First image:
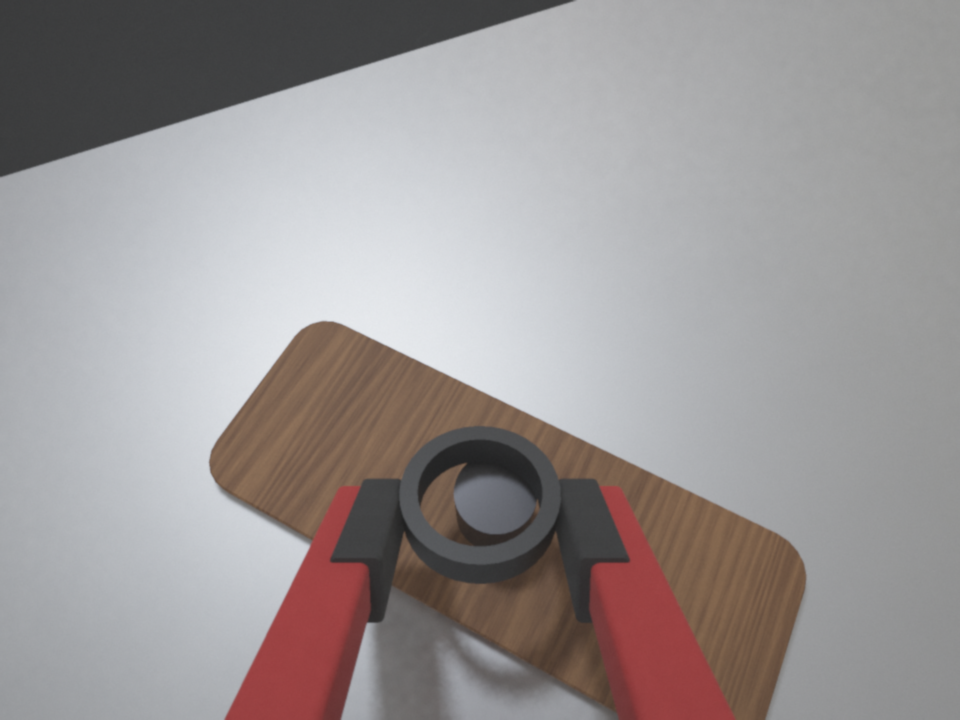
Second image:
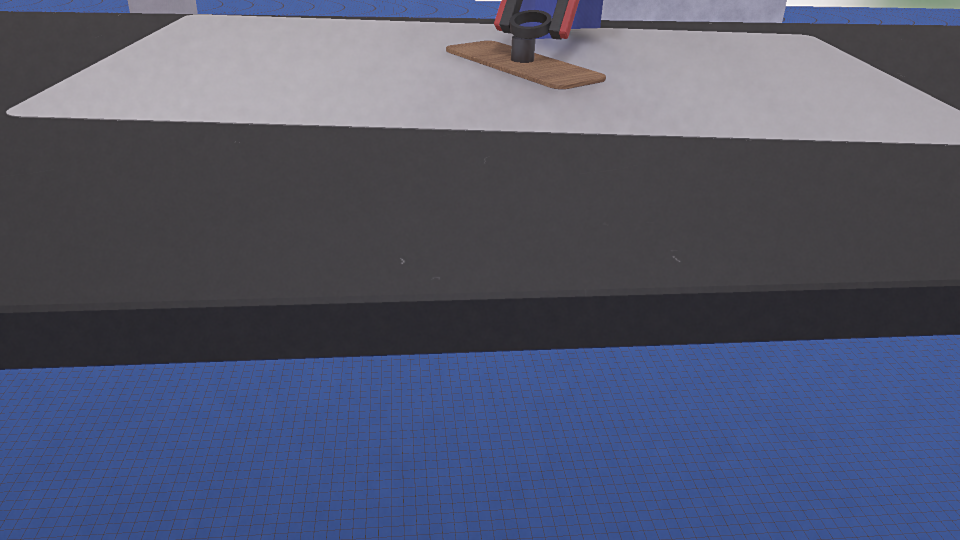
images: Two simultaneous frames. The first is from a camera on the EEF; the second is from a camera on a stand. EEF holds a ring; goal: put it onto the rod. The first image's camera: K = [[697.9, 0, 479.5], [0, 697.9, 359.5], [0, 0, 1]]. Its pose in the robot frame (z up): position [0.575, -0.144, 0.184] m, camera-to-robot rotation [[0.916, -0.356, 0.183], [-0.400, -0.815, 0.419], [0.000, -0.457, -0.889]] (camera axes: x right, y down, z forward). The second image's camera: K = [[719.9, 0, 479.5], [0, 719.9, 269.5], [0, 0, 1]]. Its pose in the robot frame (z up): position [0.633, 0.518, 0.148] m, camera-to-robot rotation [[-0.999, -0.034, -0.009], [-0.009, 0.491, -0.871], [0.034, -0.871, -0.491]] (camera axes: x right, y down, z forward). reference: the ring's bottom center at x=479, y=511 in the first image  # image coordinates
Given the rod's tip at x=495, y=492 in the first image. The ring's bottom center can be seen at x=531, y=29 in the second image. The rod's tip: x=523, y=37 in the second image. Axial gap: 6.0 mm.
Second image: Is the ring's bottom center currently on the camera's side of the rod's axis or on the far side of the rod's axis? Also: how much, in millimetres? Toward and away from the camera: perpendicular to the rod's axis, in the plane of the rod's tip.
4.6 mm to the far side

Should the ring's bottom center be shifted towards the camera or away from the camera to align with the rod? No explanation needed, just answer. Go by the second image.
Towards

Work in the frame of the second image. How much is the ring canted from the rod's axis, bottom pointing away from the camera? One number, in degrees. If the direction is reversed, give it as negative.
15

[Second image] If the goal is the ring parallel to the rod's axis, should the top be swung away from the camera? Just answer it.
Yes

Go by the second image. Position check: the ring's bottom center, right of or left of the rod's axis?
Right

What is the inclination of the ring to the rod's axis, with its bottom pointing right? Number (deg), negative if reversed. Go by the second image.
6
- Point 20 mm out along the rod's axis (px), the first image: x=497, y=464
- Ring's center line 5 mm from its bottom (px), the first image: x=480, y=499
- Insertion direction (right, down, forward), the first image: [0.00, 0.46, 0.89]
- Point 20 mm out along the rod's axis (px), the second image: x=525, y=12
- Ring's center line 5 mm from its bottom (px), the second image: x=530, y=23
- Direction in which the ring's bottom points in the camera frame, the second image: [0.09, 0.72, 0.69]
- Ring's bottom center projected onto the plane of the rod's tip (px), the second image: x=530, y=36
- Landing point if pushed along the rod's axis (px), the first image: x=479, y=518
